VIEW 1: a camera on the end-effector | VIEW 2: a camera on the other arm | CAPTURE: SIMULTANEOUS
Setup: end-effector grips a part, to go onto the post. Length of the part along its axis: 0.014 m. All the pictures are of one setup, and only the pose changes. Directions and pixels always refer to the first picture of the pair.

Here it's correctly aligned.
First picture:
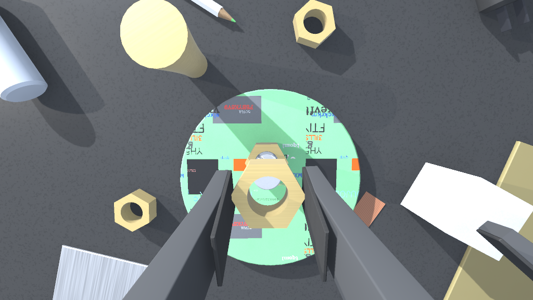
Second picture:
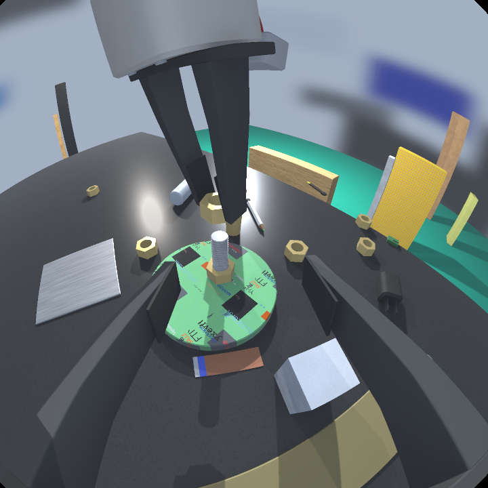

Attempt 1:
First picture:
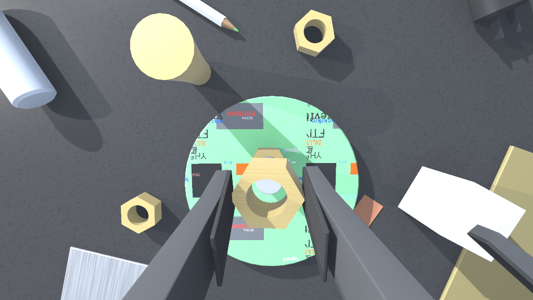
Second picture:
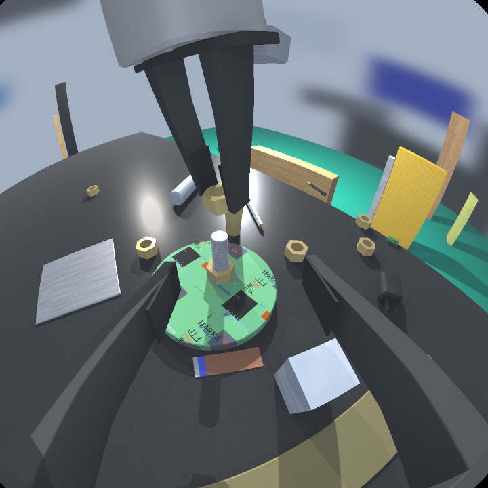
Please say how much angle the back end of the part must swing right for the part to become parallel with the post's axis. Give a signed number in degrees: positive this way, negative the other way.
+7
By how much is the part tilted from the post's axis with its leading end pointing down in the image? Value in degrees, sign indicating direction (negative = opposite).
-7
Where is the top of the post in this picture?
[269, 181]
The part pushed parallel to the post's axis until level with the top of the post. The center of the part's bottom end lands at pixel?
[268, 172]

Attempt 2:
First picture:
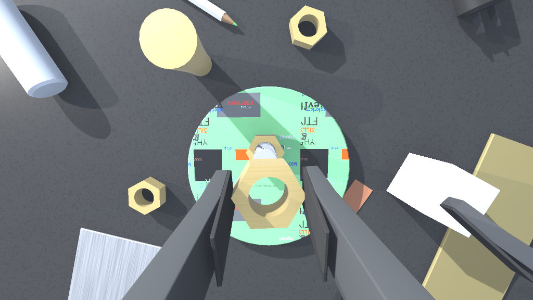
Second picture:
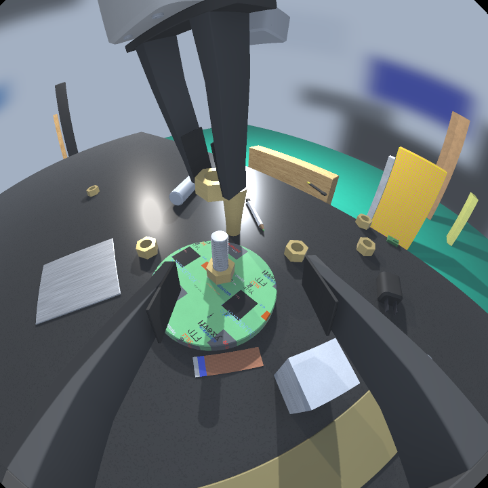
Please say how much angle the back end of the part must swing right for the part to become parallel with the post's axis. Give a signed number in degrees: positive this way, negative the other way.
-5
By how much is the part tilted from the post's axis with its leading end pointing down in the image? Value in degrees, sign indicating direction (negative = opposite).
-1
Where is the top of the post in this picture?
[265, 161]
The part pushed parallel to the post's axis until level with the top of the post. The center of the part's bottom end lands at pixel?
[265, 166]

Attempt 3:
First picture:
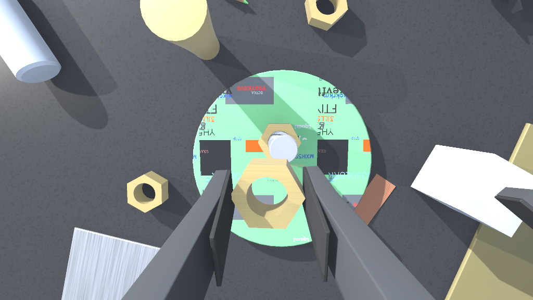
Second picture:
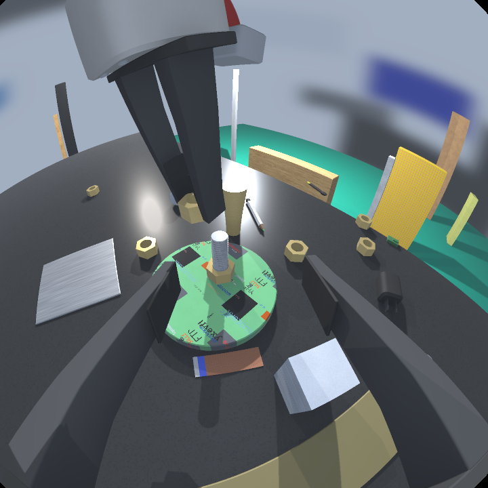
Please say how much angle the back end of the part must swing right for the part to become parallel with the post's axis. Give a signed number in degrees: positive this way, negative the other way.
+6
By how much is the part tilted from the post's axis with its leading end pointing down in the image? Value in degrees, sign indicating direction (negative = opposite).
-2
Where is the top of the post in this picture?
[283, 149]
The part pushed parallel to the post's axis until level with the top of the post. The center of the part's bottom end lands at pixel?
[269, 174]

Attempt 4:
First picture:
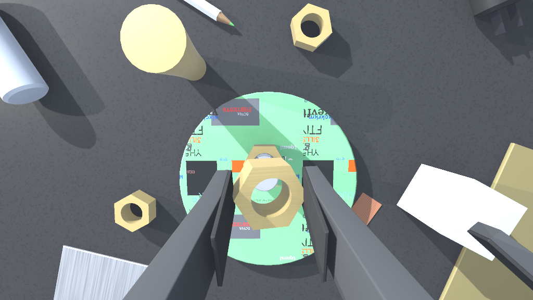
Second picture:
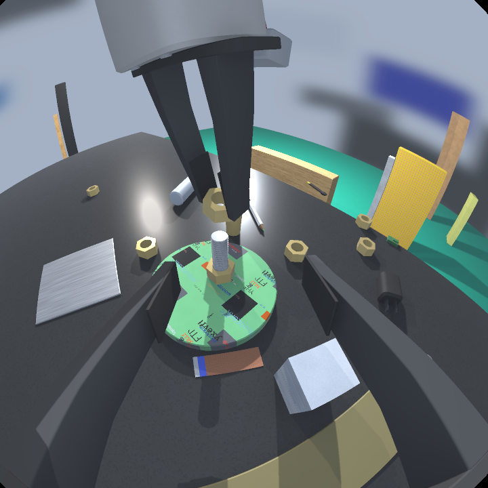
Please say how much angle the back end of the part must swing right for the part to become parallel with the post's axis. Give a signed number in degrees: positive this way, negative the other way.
-12
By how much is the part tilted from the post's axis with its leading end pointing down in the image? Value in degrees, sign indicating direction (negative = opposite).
-5
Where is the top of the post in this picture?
[264, 177]
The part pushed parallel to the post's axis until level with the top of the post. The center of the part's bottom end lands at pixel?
[264, 173]
